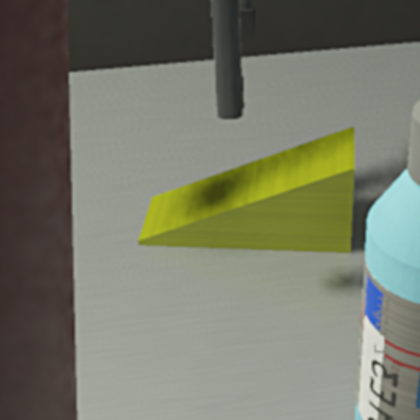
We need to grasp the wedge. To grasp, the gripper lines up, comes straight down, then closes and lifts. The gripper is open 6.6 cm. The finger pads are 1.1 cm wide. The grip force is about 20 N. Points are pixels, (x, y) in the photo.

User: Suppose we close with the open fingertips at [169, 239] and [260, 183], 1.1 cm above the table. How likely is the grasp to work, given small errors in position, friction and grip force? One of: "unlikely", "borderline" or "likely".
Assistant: borderline
